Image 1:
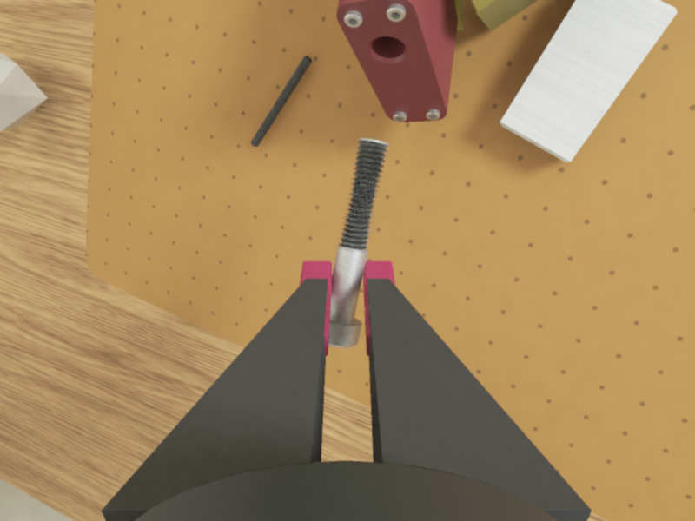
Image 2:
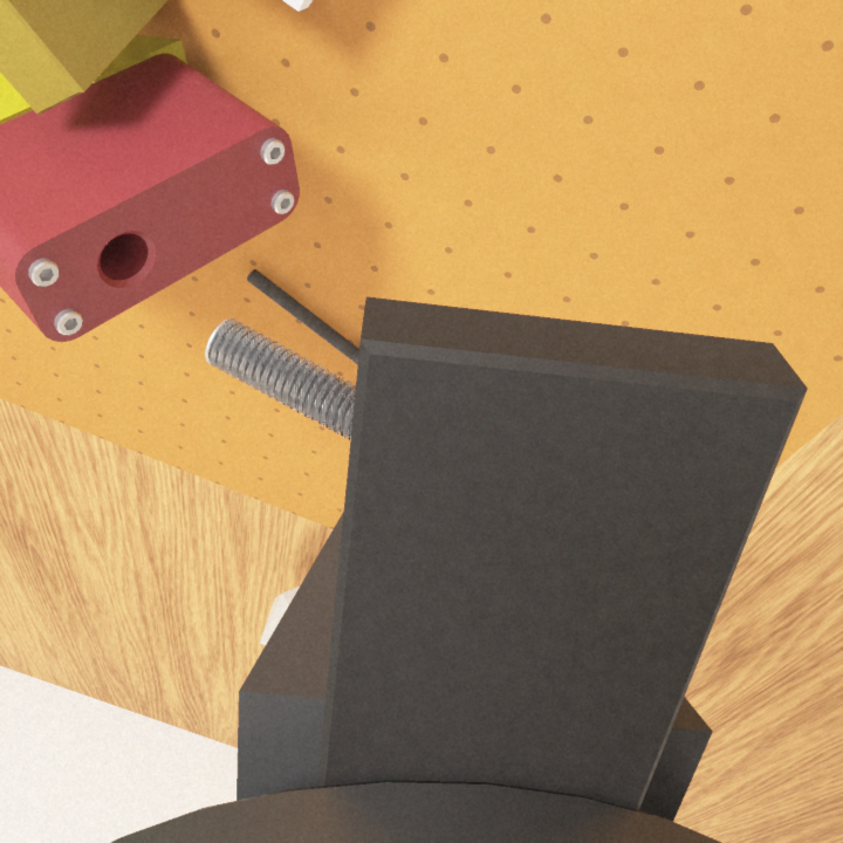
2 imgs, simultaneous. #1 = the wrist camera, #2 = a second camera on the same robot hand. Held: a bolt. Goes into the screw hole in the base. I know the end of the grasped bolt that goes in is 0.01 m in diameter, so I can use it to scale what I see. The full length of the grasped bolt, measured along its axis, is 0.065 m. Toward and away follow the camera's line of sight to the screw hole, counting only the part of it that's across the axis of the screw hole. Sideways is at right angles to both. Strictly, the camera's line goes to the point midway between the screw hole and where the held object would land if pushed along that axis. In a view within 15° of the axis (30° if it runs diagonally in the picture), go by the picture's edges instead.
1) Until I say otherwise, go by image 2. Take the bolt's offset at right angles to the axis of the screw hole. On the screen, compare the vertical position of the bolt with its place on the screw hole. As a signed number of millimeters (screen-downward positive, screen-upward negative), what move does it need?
+1 mm
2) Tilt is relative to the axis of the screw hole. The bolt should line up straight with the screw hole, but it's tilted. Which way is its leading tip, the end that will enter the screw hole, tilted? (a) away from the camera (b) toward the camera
b
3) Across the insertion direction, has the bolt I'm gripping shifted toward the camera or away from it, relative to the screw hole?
It has shifted away from the camera.
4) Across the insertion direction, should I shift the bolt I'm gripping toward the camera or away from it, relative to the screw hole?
I should shift it toward the camera.
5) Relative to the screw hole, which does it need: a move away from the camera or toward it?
toward
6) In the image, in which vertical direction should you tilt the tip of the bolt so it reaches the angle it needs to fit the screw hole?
Up
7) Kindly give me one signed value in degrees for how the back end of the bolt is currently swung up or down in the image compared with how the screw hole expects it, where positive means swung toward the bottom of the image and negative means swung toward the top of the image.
-13.3°
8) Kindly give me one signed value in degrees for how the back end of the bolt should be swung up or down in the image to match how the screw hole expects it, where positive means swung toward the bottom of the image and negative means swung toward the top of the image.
+13.3°
